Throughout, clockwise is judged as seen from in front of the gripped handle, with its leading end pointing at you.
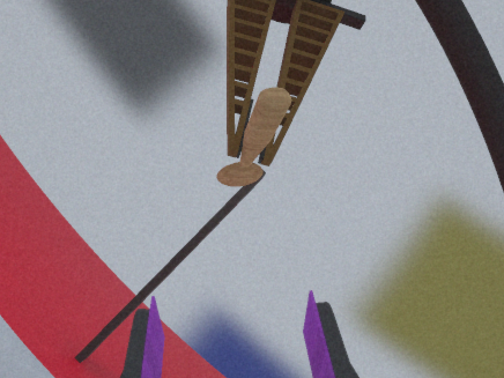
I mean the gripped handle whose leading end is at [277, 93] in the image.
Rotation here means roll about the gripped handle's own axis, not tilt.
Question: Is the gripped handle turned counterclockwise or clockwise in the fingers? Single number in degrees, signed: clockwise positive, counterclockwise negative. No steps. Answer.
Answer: -15
